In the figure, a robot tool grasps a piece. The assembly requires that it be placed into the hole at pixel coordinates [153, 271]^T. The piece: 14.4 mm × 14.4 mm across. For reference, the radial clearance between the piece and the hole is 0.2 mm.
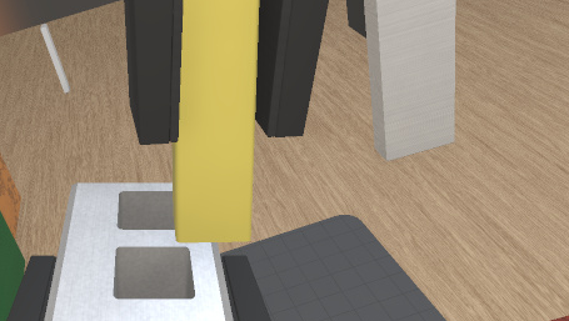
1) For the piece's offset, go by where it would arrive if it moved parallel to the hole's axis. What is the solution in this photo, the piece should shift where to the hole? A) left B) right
A
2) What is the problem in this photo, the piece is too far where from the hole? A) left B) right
B
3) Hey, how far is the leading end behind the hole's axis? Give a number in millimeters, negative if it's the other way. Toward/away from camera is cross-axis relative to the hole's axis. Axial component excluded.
+11.0
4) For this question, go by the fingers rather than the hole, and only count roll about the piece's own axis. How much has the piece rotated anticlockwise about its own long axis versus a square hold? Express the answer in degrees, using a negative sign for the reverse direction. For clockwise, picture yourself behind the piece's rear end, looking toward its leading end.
-8
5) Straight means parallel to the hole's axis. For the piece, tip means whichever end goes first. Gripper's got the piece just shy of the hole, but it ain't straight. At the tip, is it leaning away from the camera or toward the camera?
Toward
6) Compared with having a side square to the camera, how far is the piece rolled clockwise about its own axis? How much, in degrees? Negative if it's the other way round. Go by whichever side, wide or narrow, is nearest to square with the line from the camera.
-6
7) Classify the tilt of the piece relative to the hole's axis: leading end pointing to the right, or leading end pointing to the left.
Right
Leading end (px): (209, 224)
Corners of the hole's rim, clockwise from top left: (115, 246), (189, 246), (195, 299), (112, 299)
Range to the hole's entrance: 10.8 cm
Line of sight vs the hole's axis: 49°
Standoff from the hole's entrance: 3.6 mm
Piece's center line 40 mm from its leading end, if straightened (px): (223, 33)
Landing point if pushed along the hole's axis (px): (208, 238)
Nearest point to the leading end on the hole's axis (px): (153, 256)
